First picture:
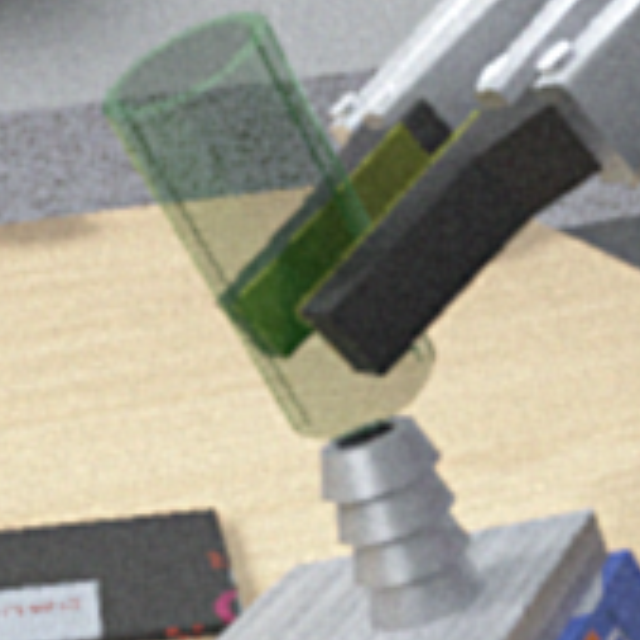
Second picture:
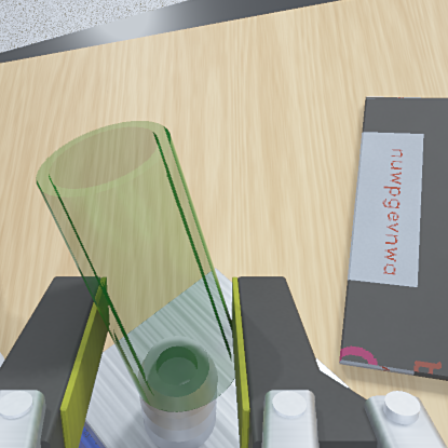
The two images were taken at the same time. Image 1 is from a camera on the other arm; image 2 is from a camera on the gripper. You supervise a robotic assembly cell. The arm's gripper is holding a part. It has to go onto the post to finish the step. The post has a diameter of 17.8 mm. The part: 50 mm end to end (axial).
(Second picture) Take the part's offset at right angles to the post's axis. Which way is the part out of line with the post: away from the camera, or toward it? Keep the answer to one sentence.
It is out of line toward the camera.

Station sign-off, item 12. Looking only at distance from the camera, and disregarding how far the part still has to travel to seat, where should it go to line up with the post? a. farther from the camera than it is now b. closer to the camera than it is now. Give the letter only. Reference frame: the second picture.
a

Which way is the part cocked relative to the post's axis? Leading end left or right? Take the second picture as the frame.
Right

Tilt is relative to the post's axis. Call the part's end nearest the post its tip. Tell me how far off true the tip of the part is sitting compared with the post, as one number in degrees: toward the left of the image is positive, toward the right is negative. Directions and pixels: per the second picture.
-14°

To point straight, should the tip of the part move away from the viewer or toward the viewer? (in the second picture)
away

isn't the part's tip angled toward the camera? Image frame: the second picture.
yes
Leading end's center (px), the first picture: (362, 386)
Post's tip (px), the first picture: (366, 435)
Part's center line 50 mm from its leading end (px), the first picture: (184, 64)
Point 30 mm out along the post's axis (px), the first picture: (288, 223)
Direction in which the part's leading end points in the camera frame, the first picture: [0.40, 0.70, 0.60]
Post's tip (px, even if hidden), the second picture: (176, 365)
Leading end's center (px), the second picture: (187, 364)
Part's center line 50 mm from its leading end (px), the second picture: (103, 155)
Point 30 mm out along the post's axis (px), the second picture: (172, 284)
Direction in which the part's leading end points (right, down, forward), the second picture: [0.25, 0.82, 0.51]
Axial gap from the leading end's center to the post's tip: 5.8 mm
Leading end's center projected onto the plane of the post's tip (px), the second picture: (188, 377)
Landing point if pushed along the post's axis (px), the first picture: (376, 425)

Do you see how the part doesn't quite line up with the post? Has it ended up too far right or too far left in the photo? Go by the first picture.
It's ended up too far right.
